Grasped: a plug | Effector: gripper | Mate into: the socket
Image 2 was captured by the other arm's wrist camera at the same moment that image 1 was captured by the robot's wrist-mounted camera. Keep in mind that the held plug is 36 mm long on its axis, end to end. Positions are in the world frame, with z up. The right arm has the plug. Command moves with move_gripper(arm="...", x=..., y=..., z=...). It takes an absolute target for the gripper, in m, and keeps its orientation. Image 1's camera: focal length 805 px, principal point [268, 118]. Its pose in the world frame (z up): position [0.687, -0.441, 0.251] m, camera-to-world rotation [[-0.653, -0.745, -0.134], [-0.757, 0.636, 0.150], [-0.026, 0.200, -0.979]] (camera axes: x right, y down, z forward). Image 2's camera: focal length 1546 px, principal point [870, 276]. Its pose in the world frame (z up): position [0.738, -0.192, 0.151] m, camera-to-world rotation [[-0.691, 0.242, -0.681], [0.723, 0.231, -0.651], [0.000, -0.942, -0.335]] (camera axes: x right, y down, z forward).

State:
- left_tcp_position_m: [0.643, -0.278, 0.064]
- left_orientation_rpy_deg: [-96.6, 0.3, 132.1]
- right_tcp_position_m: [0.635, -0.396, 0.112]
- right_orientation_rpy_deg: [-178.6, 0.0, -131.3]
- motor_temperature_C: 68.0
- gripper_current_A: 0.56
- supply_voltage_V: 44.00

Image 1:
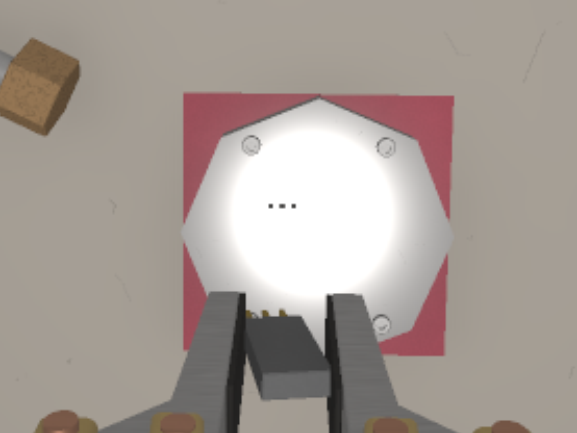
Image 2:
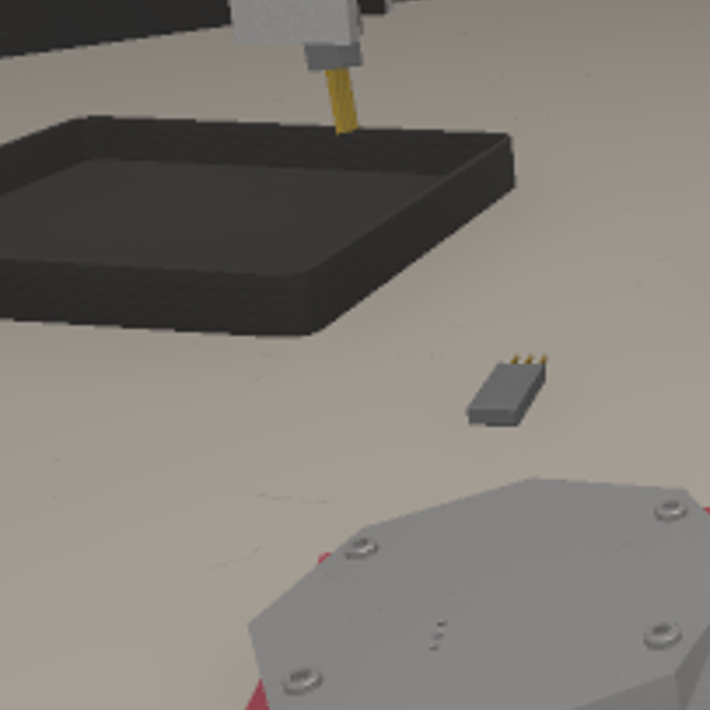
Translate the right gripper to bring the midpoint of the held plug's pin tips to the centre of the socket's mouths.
move_gripper(arm="right", x=0.630, y=-0.395, z=0.028)

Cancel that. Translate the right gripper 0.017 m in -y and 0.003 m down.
move_gripper(arm="right", x=0.635, y=-0.413, z=0.109)
